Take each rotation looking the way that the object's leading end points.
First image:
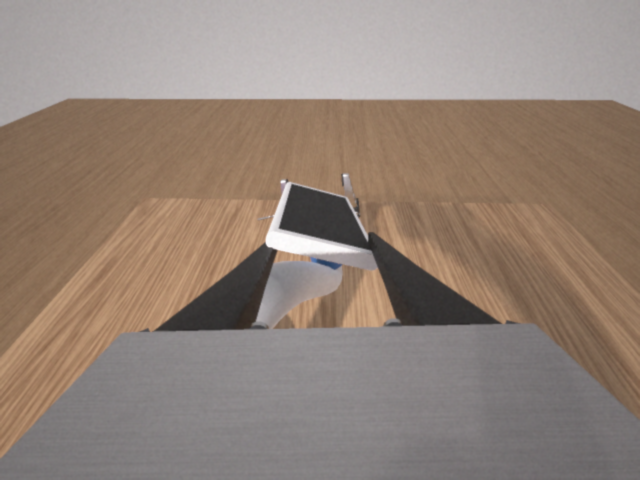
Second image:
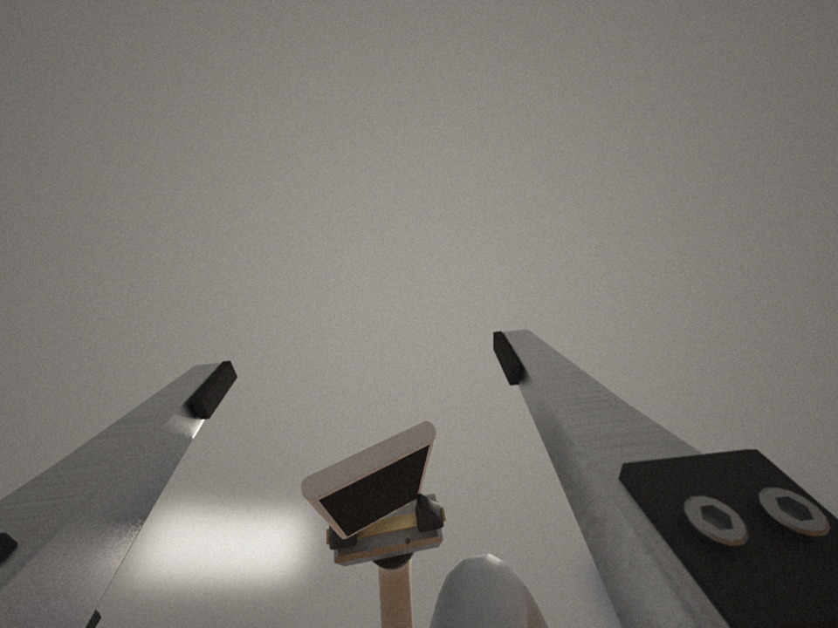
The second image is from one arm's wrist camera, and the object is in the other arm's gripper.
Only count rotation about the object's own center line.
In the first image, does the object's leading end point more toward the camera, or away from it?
away
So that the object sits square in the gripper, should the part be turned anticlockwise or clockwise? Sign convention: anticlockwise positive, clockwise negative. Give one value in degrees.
17.2
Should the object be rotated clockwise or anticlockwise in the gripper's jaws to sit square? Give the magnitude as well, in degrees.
anticlockwise, 17.2°
